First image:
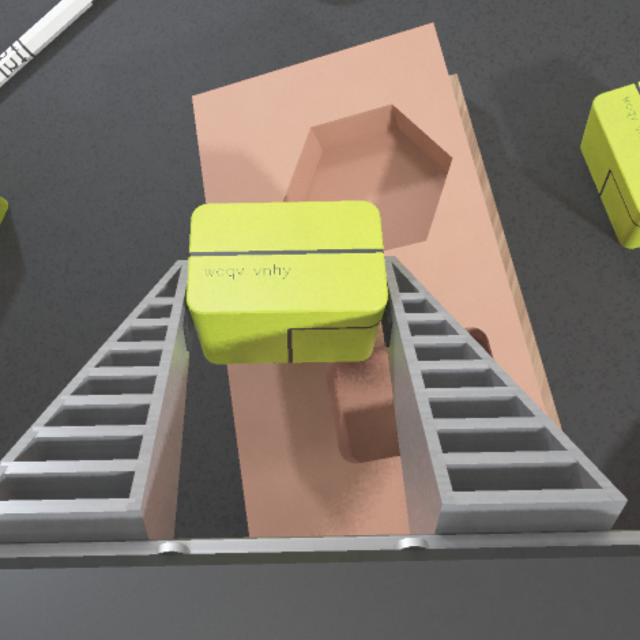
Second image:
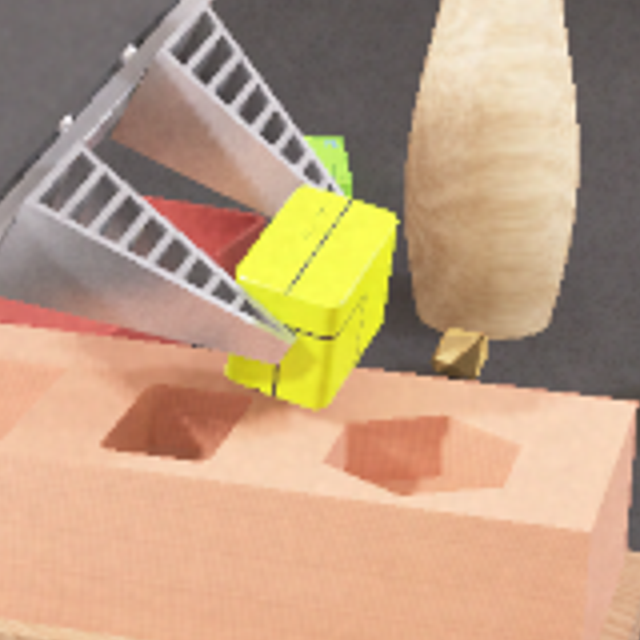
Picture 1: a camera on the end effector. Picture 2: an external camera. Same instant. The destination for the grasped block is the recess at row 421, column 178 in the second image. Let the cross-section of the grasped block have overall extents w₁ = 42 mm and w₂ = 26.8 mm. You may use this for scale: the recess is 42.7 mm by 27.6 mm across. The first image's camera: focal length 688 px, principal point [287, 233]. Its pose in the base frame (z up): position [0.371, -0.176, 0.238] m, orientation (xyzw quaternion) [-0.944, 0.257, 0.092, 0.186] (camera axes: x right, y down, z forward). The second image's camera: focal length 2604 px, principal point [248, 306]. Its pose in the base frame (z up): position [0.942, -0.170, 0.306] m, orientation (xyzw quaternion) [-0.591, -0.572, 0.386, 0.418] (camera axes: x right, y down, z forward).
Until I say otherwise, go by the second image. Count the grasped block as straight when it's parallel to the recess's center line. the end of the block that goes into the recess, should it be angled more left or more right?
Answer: right

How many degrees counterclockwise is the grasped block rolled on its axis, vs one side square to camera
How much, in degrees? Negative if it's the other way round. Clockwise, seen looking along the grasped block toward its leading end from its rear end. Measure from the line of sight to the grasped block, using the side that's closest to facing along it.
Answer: -18

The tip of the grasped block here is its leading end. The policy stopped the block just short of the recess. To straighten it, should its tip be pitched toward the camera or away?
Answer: Its tip should be pitched toward the camera.

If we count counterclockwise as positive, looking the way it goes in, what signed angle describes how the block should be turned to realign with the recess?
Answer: 7°

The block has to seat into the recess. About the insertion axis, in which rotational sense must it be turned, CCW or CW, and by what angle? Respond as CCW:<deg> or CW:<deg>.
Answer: CCW:7

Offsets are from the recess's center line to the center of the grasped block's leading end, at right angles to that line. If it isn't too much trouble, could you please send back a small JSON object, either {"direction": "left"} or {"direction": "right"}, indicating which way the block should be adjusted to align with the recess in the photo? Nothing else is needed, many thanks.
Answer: {"direction": "left"}

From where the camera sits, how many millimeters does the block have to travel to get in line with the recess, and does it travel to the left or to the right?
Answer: 30.5 mm, to the left

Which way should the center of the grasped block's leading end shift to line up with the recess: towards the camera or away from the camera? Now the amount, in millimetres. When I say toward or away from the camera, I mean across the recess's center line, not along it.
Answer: towards, 18.3 mm

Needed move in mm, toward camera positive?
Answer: 18.3 mm
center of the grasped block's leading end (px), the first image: [287, 312]
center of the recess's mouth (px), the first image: [413, 394]
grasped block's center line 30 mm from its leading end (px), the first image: [286, 258]
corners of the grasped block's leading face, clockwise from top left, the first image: [207, 267], [365, 264], [373, 361], [203, 365]
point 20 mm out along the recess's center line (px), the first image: [404, 386]
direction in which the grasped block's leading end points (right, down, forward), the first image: [0.01, 0.49, 0.87]
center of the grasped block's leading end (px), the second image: [305, 347]
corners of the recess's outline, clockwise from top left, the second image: [150, 382], [256, 396], [207, 463], [95, 448]
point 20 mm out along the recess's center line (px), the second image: [179, 344]
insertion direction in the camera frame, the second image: [-0.02, 0.94, 0.35]
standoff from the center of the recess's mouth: 13.0 mm
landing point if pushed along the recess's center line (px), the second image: [303, 395]
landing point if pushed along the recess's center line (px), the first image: [300, 322]
